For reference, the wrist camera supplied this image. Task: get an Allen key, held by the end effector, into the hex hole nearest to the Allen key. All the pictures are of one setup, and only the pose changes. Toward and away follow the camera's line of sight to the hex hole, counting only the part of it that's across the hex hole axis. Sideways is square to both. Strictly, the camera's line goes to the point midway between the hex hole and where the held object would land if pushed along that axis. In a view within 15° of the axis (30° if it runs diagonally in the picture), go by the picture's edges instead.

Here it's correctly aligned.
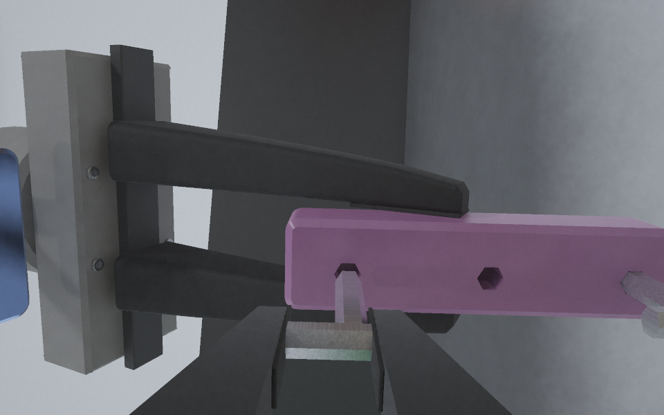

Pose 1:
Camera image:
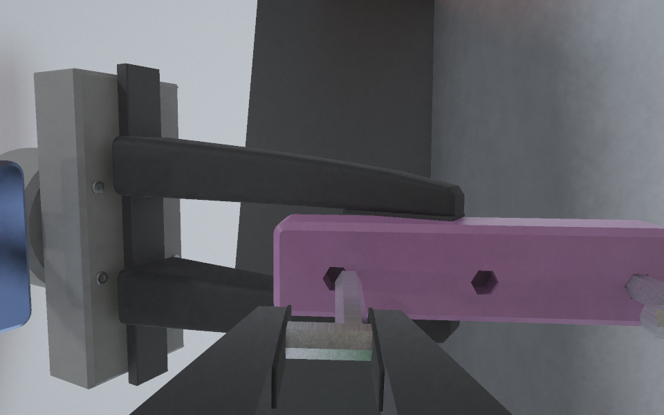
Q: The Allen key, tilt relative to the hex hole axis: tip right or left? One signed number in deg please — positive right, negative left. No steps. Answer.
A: -3.4
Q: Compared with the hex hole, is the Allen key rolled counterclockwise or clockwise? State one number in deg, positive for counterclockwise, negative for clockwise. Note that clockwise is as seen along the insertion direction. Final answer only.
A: -1.2
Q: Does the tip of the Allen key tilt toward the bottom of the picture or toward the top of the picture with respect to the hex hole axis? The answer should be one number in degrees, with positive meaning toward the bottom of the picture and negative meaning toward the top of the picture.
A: -3.6
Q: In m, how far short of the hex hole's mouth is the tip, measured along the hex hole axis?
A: Unclear from nearly end-on: roughly 0.0000 to 0.0120 m. A side view would settle it.

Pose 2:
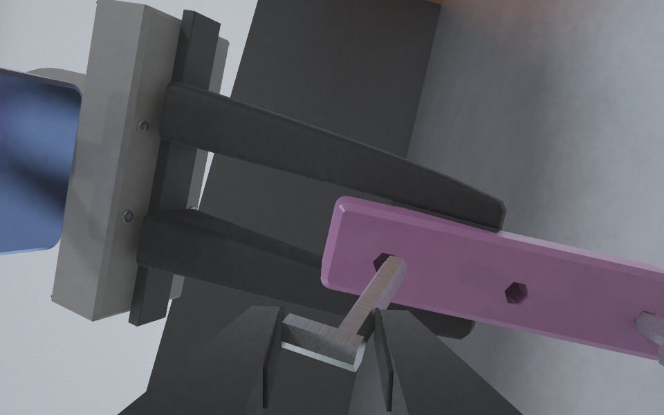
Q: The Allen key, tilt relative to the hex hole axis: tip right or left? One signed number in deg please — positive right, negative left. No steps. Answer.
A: 26.5
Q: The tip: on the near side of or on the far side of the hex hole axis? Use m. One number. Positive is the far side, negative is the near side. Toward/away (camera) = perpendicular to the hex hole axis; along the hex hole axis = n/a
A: -0.0028
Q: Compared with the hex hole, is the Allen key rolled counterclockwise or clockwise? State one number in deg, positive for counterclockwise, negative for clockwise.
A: 5.9
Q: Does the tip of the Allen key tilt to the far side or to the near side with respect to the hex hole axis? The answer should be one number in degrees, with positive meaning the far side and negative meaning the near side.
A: -2.2
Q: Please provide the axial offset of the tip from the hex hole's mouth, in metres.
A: 0.0153

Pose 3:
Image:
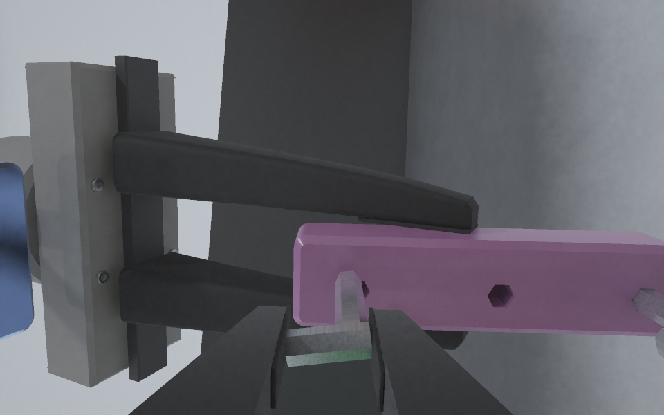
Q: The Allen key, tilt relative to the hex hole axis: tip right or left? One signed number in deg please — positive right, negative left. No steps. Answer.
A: 0.0
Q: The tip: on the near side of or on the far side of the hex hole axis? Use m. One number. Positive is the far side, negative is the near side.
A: -0.0043
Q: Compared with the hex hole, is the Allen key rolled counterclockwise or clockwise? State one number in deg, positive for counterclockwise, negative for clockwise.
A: 7.8
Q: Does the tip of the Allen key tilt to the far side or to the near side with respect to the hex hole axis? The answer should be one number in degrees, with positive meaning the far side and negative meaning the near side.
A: 0.0
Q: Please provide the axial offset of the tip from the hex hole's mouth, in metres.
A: 0.0037

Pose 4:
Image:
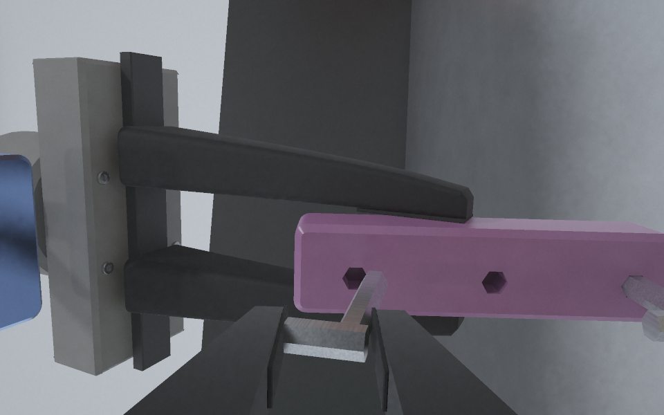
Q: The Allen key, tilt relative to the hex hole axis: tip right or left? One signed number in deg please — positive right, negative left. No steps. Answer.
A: 12.4
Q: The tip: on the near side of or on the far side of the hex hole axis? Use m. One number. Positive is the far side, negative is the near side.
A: -0.0014
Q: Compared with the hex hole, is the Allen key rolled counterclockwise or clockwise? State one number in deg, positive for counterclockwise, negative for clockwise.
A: 0.8
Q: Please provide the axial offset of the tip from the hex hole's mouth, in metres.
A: 0.0094

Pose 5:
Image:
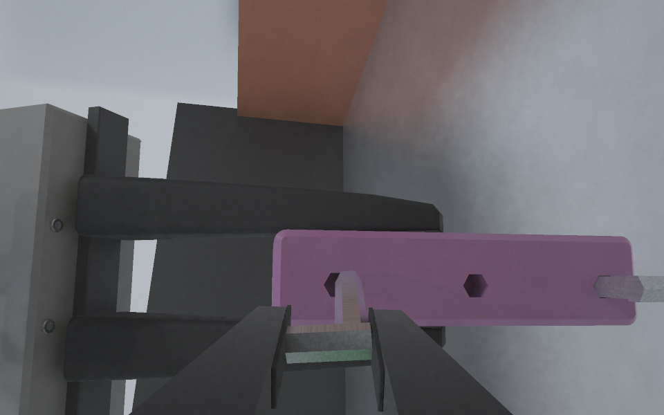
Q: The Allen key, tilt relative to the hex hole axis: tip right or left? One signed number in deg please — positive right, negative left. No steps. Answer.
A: 7.2
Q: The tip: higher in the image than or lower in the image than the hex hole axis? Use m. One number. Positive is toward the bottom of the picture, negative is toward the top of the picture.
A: -0.0009
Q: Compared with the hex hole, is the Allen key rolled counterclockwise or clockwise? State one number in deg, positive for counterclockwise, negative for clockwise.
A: 4.6
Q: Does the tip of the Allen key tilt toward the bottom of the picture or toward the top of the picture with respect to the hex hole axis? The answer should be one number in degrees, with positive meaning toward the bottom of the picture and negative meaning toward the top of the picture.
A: -17.7
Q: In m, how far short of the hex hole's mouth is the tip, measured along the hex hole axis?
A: Unclear from nearly end-on: roughly 0.0000 to 0.0140 m. A side view would settle it.

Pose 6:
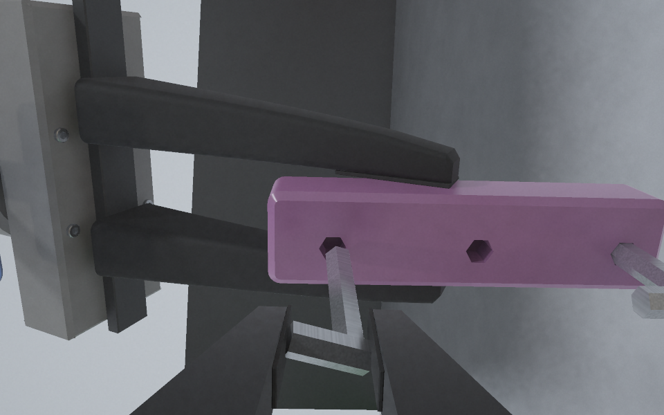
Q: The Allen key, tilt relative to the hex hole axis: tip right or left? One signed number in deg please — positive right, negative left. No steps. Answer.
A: -1.5
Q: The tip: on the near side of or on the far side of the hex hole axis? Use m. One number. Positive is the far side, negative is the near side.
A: 0.0007
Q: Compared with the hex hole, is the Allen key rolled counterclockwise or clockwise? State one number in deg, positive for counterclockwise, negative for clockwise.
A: -18.1
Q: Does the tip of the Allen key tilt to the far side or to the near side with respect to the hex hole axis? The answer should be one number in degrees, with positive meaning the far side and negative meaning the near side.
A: -9.1
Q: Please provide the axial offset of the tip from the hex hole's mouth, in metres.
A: 0.0037

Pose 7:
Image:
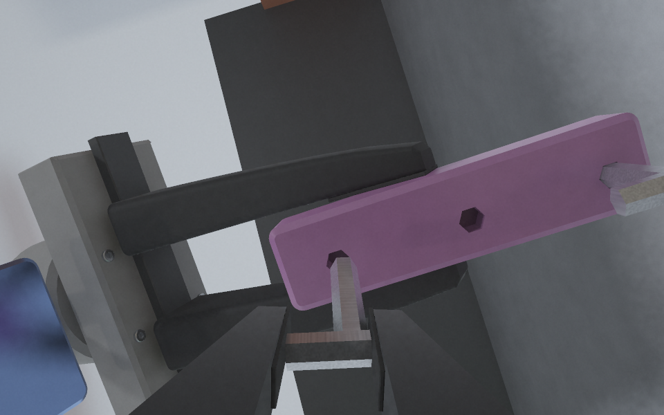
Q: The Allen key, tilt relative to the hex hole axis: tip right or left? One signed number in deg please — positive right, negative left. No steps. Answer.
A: -4.9
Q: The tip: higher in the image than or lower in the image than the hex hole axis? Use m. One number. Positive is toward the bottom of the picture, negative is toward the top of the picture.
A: -0.0017
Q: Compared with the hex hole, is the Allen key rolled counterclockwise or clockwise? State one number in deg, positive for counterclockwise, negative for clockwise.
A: -16.9
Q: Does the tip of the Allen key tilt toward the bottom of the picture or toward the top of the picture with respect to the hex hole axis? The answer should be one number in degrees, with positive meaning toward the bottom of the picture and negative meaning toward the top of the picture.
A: -11.3
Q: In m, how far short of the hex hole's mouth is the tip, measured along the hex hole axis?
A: Unclear from nearly end-on: roughly 0.0070 to 0.0220 m. A side view would settle it.
